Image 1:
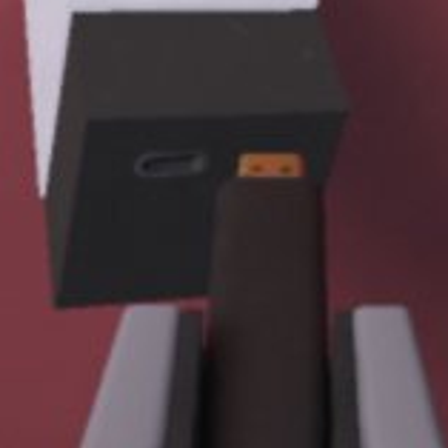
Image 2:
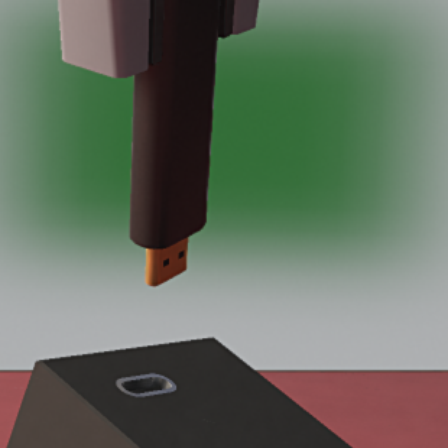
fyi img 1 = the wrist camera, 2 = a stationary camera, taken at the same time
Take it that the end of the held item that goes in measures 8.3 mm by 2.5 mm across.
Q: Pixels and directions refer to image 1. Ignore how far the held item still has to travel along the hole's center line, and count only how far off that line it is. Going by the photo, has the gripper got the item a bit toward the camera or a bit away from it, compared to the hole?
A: A bit toward the camera, 8 mm.
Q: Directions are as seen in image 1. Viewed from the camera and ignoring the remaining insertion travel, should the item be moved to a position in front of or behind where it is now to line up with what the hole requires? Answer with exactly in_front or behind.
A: behind
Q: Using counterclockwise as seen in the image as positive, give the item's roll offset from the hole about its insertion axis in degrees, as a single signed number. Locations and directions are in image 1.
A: 9
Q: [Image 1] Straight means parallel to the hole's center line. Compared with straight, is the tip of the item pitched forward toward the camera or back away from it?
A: The tip is pitched back away from the camera.
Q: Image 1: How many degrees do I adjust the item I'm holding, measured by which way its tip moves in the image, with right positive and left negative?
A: -11°
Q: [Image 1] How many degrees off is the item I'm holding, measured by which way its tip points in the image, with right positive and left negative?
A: 11°
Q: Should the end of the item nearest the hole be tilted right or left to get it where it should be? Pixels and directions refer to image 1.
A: left
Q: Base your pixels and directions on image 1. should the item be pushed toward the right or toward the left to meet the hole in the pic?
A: toward the left
